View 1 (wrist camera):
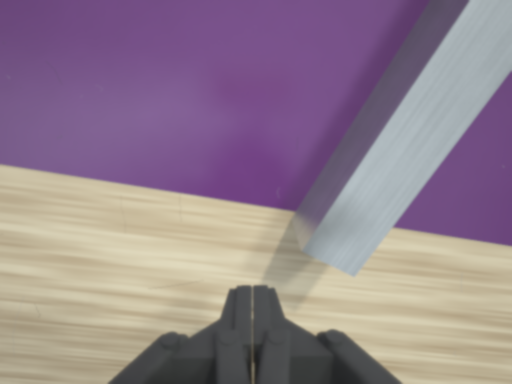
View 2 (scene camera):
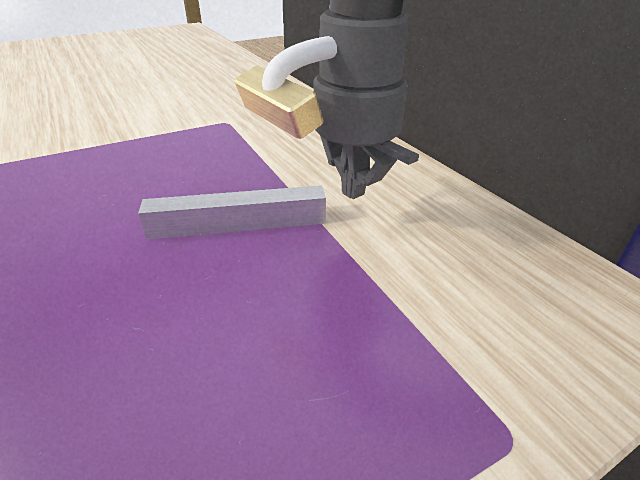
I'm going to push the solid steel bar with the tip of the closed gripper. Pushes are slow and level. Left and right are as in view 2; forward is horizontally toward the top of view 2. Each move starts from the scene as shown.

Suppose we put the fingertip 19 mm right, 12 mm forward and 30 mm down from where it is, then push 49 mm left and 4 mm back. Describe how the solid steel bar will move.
It slides along with almost no turn.

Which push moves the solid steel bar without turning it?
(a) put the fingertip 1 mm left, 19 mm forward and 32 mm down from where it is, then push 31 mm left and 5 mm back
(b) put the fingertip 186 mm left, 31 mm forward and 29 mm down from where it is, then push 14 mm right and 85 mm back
(a)

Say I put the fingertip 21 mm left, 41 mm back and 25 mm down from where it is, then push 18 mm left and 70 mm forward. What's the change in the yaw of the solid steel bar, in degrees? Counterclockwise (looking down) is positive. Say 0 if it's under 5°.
26

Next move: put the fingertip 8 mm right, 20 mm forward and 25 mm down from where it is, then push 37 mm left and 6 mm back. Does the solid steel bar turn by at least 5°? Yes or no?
No

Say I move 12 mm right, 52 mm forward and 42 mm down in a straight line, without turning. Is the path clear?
No.

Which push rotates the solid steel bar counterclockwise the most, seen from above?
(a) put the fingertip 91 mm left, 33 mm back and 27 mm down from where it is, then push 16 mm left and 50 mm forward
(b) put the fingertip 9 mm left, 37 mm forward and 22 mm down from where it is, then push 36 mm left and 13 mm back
(a)

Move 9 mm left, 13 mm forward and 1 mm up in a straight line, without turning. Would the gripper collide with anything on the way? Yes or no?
No
